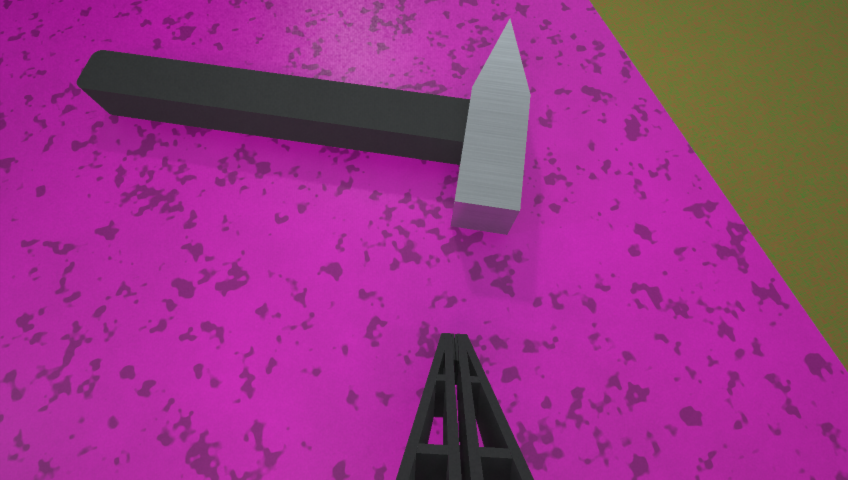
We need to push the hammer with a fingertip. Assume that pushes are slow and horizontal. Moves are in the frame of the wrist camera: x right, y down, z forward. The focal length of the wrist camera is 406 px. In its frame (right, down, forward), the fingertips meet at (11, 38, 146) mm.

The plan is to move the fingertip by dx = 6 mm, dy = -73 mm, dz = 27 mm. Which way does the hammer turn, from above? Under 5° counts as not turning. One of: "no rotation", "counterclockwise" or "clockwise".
no rotation
